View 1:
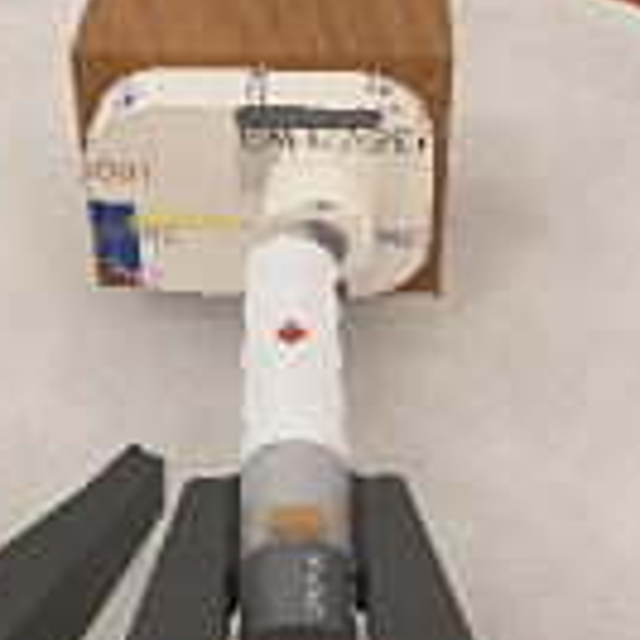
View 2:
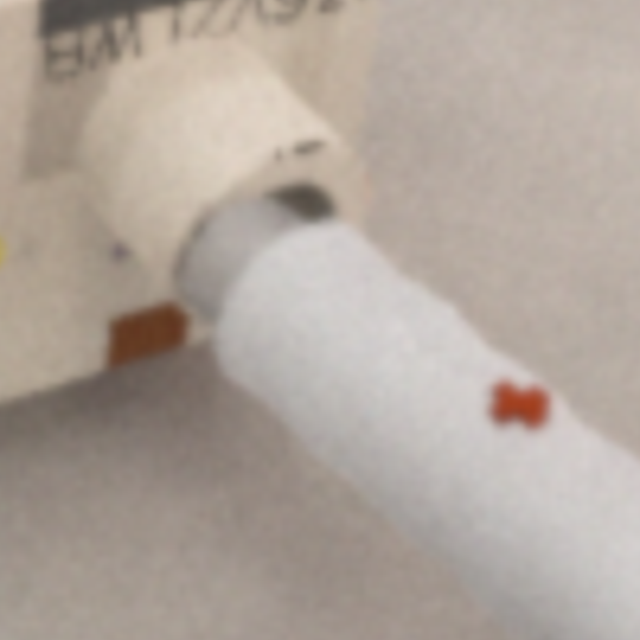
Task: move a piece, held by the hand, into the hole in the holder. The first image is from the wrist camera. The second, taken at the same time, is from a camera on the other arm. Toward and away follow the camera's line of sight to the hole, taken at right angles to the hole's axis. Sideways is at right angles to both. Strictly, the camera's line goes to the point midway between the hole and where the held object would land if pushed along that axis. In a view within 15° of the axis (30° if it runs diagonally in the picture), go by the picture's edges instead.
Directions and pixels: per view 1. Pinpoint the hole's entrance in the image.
(315, 245)
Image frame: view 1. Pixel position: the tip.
(290, 245)
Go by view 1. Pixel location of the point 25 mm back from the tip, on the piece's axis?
(292, 353)
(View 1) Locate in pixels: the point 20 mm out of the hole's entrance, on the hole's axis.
(309, 336)
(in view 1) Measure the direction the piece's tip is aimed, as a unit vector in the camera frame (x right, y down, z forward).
[-0.03, -0.54, 0.84]
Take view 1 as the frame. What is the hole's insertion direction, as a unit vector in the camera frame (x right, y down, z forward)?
[0.04, -0.59, 0.81]
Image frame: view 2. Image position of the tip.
(235, 253)
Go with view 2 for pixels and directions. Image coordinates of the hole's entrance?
(276, 240)
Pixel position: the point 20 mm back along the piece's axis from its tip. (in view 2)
(417, 412)
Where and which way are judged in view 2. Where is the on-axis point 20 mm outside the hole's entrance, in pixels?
(440, 414)
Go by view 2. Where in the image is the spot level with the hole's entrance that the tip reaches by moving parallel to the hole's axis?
(232, 249)
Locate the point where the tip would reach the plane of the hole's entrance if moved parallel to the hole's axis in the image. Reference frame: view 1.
(290, 243)
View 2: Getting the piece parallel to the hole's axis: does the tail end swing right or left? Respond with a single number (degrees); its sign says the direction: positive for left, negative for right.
5
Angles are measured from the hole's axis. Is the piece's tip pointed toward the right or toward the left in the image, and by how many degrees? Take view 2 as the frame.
Toward the left, 5°
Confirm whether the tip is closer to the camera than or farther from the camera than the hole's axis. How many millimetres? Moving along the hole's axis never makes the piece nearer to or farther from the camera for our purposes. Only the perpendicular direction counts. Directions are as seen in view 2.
2.6 mm closer
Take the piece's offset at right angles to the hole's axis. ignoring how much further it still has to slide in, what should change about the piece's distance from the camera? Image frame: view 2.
make it farther
